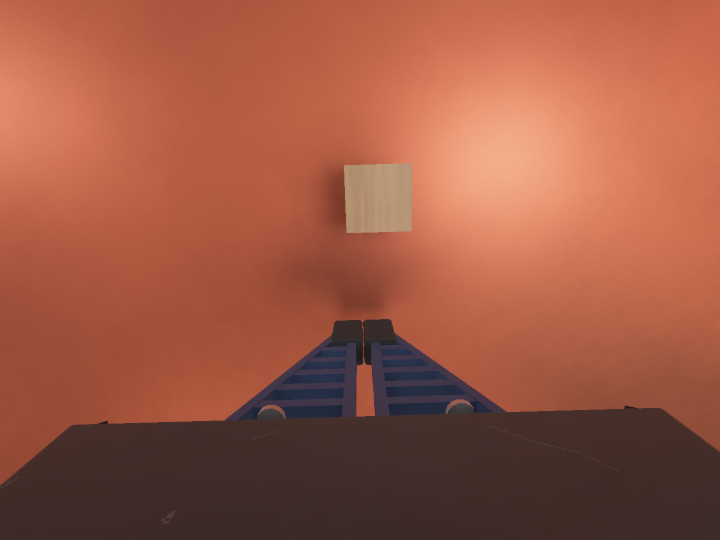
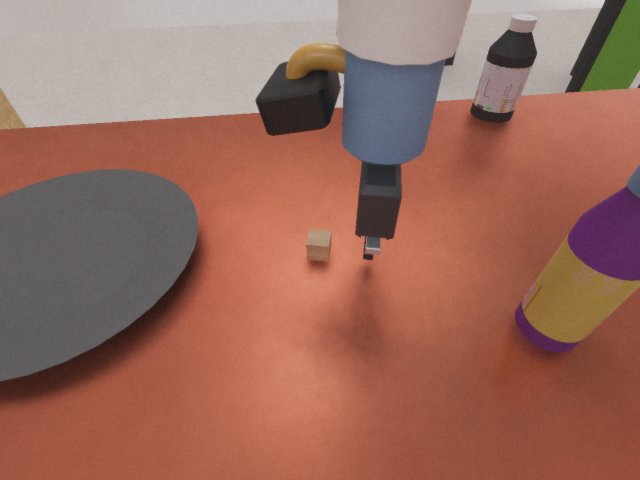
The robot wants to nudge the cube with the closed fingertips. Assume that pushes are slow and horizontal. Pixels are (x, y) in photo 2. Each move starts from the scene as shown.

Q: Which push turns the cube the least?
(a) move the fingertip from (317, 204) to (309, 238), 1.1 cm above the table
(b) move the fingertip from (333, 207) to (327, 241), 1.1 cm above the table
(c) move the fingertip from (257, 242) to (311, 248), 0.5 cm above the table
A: (c)

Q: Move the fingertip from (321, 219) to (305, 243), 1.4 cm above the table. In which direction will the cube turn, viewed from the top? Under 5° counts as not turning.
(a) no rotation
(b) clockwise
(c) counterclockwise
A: c

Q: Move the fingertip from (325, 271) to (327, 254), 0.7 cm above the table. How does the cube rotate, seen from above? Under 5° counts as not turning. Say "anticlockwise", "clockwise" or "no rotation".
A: anticlockwise

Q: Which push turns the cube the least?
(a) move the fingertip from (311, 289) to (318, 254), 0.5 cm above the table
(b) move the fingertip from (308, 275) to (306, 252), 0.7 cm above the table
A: (a)
